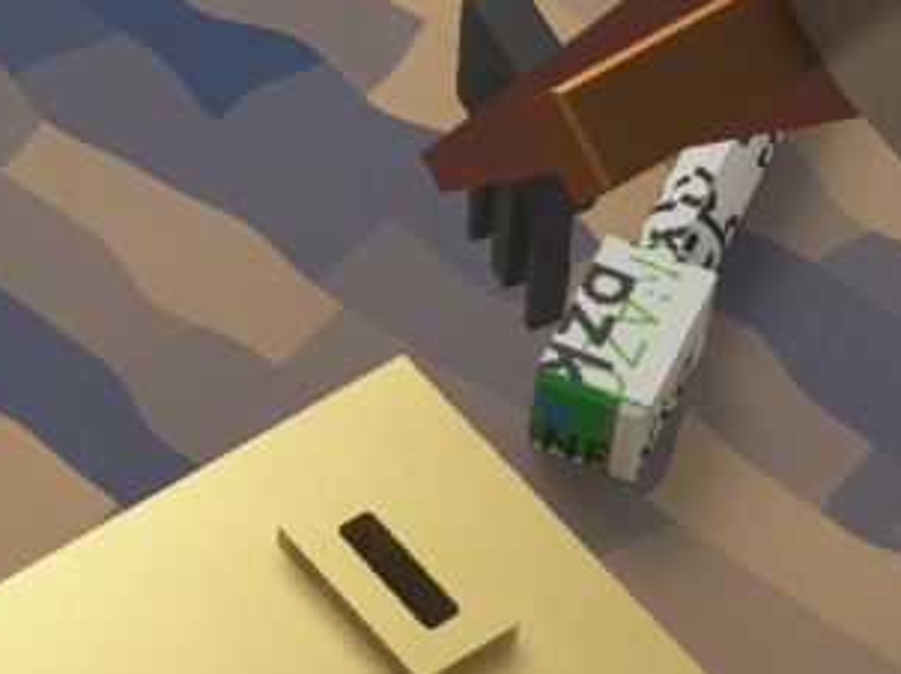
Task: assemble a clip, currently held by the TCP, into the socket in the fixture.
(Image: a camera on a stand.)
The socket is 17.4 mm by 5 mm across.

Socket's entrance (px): (398, 569)
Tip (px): (515, 275)
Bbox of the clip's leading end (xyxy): [466, 219, 564, 332]
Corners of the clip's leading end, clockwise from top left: (466, 231), (500, 219), (564, 319), (530, 332)
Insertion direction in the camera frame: [-0.09, 0.60, 0.79]
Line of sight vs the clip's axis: 38°
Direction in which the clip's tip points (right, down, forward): [-0.06, 0.58, 0.81]
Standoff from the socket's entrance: 0.043 m
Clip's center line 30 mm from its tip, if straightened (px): (540, 86)
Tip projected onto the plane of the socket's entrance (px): (482, 516)
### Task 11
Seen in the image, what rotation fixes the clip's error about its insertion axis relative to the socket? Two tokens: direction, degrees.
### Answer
anticlockwise 11
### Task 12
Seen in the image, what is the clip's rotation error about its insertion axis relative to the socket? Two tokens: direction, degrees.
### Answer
clockwise 11
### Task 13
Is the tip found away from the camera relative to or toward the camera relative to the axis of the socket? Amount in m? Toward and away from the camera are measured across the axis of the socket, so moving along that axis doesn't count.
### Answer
Away, 0.009 m
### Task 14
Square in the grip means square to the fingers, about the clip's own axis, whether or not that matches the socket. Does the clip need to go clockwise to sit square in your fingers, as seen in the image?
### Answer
No
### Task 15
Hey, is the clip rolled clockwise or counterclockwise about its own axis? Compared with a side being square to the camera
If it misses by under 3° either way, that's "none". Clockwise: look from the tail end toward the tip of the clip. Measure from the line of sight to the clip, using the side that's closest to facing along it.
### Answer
Counterclockwise
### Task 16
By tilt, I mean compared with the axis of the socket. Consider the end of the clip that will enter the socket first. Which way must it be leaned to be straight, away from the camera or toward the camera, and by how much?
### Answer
Toward the camera, 2°
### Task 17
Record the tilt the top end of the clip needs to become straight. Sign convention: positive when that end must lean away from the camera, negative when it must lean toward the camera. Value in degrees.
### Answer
2°
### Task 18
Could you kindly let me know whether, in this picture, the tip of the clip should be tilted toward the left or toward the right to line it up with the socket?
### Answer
The tip should be tilted toward the left.
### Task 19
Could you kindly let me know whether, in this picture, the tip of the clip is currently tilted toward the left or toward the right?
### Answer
The tip is tilted toward the right.
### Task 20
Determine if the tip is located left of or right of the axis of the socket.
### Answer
Right
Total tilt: 2°
